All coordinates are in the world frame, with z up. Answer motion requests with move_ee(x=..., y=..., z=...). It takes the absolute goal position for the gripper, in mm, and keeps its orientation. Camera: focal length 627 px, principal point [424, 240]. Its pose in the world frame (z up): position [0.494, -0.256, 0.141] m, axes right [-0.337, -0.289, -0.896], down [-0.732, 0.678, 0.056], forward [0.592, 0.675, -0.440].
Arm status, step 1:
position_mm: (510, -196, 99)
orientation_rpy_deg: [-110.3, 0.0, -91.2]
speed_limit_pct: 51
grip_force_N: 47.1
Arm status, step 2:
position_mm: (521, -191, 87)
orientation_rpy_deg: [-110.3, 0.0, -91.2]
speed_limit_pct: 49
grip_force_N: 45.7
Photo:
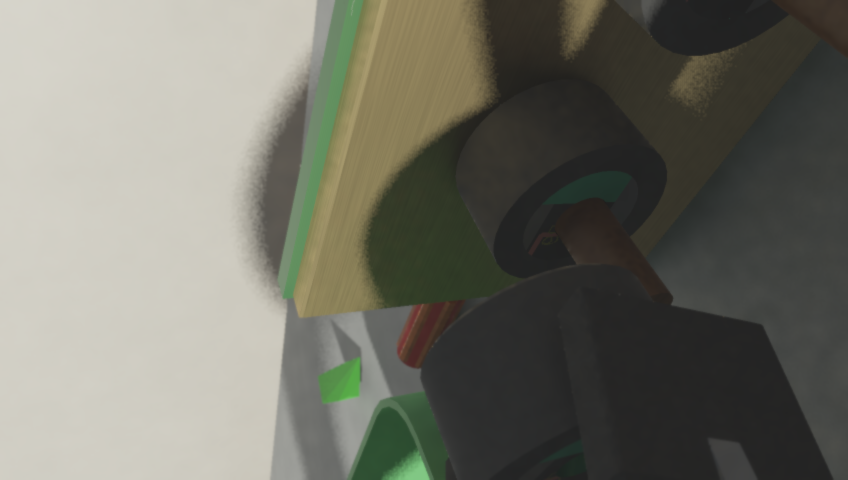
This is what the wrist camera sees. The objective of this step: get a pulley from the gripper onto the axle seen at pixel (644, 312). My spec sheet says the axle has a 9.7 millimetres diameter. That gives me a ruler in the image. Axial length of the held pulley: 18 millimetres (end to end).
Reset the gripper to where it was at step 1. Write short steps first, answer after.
Now at (521, -191, 87)
Move by (-11, -5, 12)
x: 521 - 11 = 510
y: -191 - 5 = -196
z: 87 + 12 = 99
So: move_ee(x=510, y=-196, z=99)
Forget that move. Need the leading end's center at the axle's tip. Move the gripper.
move_ee(x=521, y=-192, z=65)
